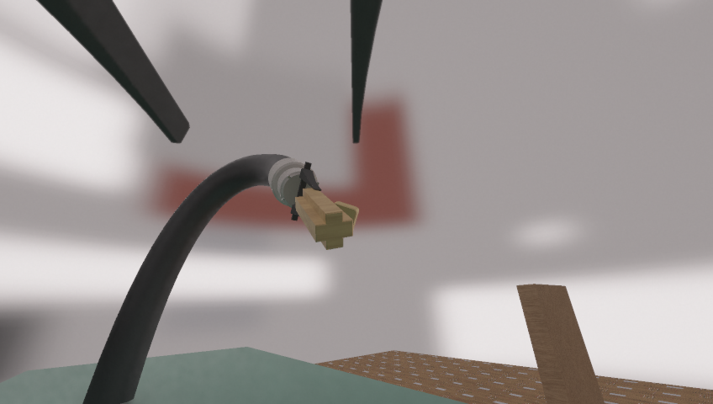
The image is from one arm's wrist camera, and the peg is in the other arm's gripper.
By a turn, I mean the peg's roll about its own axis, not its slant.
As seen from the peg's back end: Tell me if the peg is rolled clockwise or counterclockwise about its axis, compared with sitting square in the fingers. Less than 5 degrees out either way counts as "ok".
clockwise
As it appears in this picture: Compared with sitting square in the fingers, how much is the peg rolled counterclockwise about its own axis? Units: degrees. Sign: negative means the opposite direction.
17
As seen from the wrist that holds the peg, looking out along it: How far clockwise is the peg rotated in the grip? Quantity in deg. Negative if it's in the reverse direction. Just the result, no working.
17
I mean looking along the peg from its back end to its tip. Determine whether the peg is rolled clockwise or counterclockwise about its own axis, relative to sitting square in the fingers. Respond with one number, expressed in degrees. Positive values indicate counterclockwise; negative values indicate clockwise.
-17
